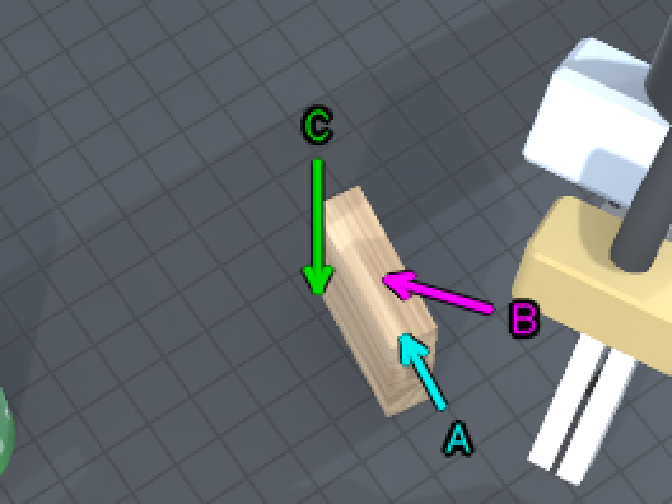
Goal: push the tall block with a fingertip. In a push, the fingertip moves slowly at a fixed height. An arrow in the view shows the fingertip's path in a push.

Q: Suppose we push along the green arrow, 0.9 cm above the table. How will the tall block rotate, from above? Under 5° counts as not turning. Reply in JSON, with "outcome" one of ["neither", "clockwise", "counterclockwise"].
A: {"outcome": "counterclockwise"}
